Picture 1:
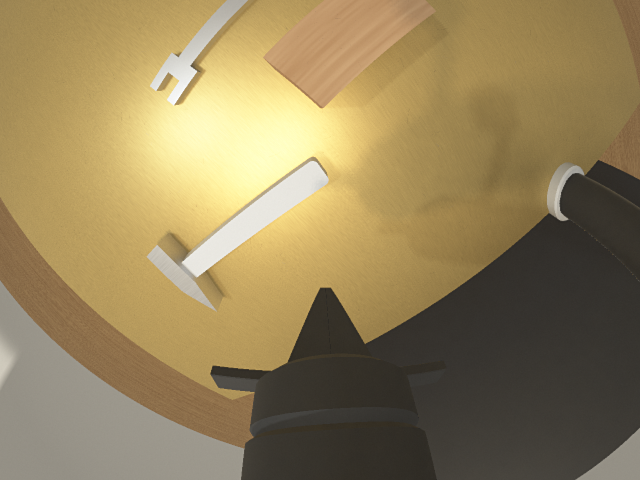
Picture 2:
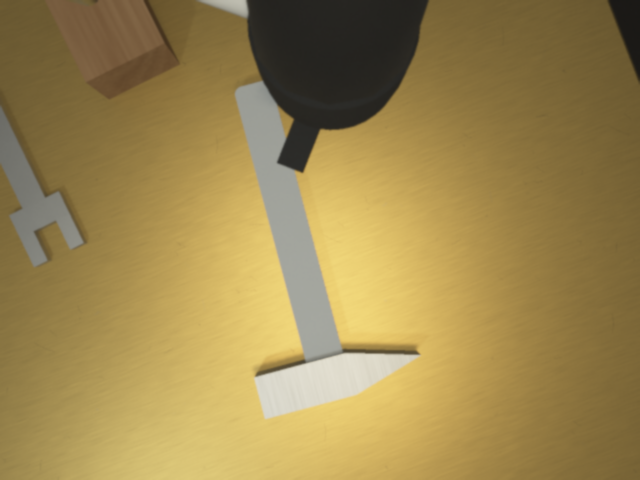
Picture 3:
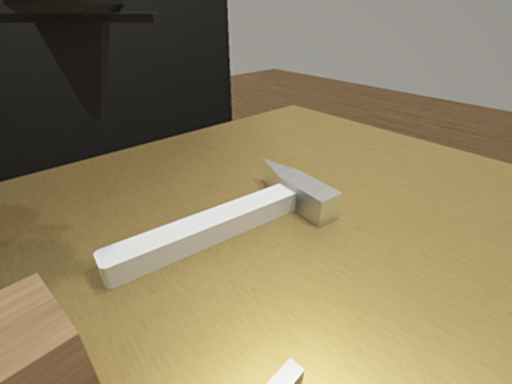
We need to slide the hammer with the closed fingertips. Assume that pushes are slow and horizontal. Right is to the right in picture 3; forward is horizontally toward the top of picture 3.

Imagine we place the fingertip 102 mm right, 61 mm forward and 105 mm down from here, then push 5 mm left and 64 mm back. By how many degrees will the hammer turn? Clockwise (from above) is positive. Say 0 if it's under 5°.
-18
